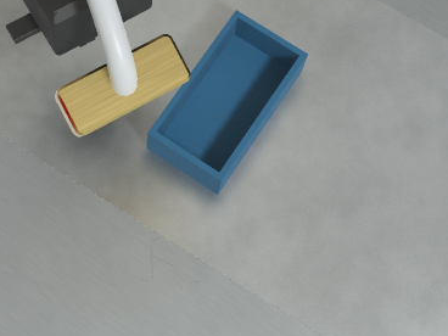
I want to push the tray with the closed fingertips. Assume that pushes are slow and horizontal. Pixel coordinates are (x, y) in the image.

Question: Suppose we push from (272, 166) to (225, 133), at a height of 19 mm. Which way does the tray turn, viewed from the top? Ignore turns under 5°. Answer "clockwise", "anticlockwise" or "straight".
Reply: clockwise
